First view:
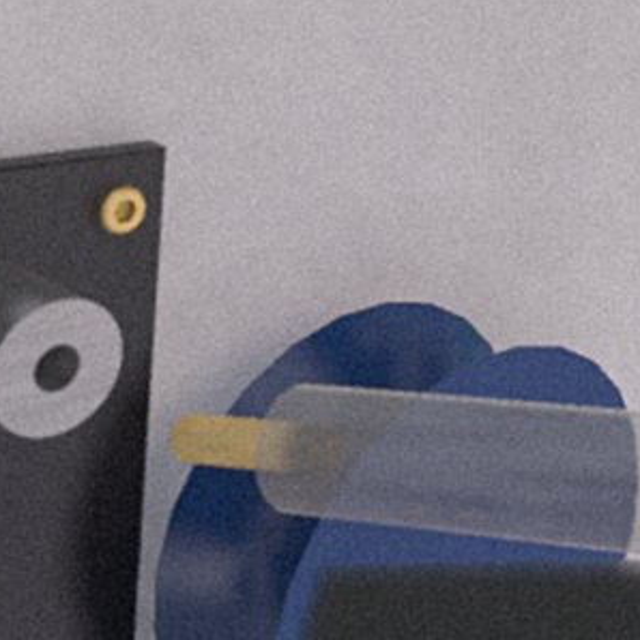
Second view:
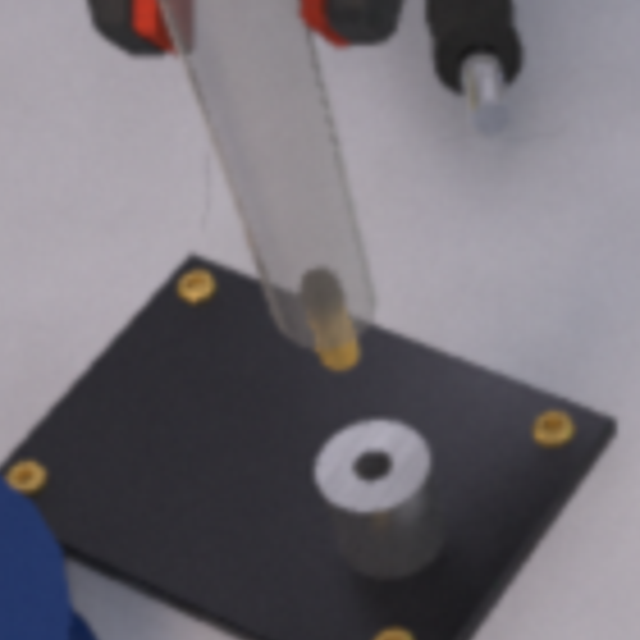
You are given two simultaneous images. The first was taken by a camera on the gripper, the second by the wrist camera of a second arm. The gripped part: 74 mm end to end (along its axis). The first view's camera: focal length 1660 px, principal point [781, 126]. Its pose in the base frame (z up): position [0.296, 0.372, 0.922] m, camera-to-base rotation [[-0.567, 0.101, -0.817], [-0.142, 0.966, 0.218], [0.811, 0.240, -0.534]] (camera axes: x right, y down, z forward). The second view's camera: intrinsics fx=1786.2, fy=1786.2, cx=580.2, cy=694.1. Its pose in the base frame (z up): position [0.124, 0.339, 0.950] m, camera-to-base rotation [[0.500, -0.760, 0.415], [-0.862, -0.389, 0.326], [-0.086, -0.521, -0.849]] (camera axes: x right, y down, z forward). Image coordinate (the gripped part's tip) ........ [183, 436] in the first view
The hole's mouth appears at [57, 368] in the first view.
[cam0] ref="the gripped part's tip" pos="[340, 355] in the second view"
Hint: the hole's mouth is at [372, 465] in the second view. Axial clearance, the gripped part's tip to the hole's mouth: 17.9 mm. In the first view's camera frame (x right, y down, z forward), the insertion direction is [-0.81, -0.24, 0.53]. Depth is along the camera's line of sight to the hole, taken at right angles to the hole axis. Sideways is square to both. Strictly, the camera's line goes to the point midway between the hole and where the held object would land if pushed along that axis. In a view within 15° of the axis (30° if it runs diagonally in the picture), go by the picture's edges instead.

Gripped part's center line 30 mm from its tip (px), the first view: [494, 467]
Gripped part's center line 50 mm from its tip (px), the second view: [252, 62]
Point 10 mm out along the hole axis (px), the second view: [355, 406]
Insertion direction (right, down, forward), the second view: [0.09, 0.52, 0.85]
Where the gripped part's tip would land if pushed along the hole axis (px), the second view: [372, 465]
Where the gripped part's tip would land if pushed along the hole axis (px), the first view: [57, 368]
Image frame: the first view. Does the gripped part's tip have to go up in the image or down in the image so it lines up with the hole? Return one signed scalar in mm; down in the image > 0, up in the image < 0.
0
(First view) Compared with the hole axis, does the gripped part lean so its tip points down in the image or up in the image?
Down
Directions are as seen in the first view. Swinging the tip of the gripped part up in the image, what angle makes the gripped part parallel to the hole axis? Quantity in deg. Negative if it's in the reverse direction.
17
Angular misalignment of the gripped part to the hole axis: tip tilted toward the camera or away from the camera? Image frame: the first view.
Toward
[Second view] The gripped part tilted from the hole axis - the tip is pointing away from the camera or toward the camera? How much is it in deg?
Away, 17°
